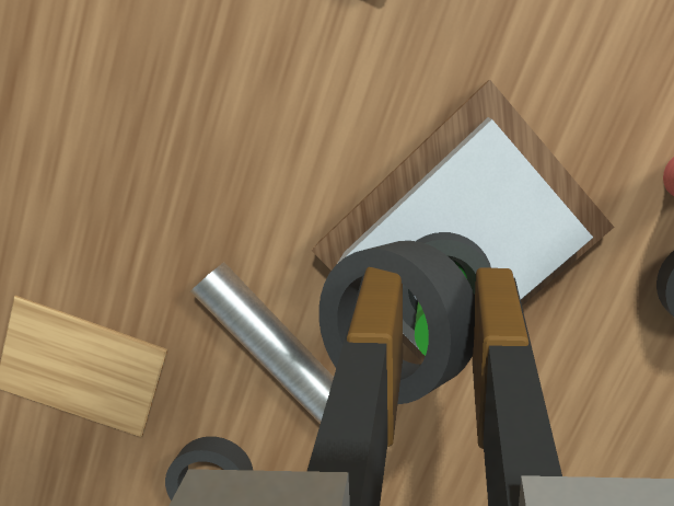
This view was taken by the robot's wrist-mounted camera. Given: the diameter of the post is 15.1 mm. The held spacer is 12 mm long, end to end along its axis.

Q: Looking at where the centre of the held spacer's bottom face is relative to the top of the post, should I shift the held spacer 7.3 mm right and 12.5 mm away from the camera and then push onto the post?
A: Not yet. Tilt the held spacer's rear end 30° right, pivoting on its leading end. Then make that move, and guide it straight on.
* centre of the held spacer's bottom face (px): (413, 314)
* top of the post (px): (444, 334)
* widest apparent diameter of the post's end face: 59 px
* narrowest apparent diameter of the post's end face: 56 px
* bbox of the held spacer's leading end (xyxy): [354, 240, 479, 385]
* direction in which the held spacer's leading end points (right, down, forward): [0.50, -0.24, 0.83]
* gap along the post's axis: 24.3 mm
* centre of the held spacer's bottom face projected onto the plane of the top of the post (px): (417, 285)
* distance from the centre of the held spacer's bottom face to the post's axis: 14.5 mm
